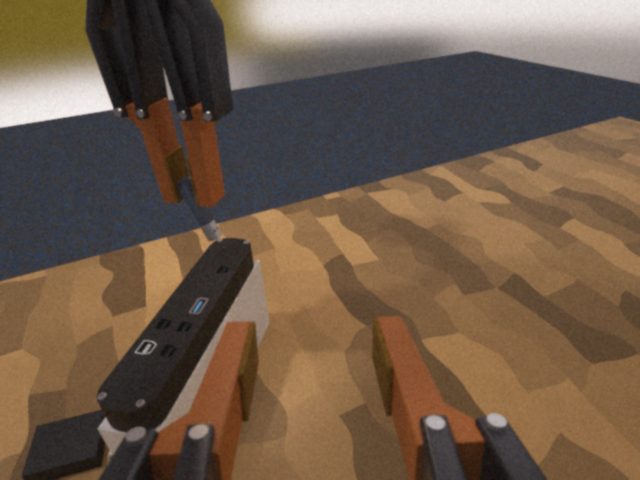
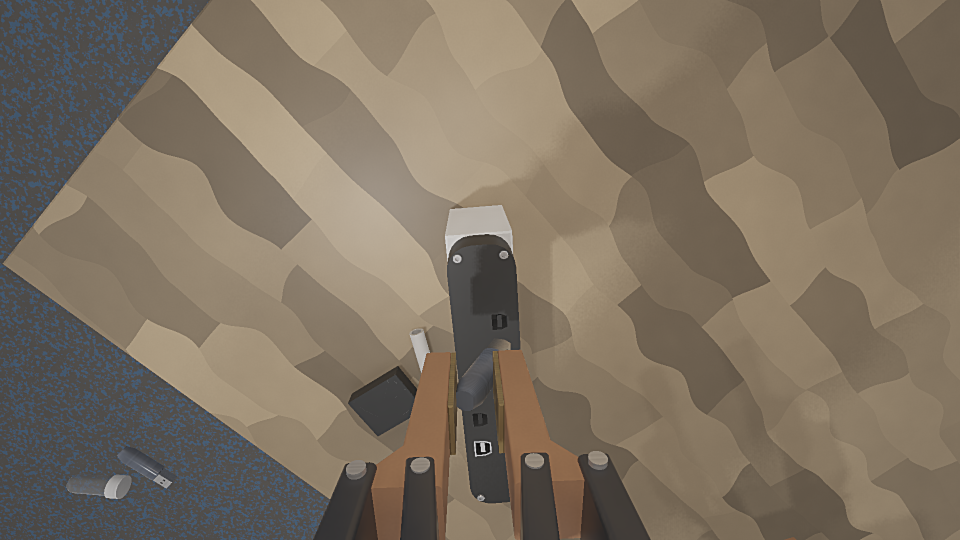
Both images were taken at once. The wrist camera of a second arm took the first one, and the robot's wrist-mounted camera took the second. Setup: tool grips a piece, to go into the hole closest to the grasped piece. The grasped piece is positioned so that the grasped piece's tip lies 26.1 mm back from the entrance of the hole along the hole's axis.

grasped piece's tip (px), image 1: (215, 237)

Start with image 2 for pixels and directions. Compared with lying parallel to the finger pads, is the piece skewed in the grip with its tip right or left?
right
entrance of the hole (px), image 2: (499, 321)
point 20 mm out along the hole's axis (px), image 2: (502, 341)
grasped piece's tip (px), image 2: (502, 347)
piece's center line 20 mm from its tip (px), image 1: (201, 211)
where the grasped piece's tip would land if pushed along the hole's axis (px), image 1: (222, 269)
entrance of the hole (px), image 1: (223, 269)
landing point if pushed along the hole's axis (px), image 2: (498, 320)

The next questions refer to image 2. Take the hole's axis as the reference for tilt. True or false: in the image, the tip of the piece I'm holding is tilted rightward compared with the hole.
True

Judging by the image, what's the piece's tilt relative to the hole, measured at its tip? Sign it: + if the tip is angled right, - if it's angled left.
21.1°
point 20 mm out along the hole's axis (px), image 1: (218, 246)
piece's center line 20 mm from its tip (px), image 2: (487, 369)

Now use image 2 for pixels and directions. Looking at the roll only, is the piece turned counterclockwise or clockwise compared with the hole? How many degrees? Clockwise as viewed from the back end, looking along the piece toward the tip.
3.1° clockwise

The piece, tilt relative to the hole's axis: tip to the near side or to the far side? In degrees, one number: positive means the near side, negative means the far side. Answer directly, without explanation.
-6.7

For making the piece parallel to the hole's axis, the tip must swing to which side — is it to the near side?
yes

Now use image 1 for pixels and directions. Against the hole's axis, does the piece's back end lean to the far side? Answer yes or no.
yes
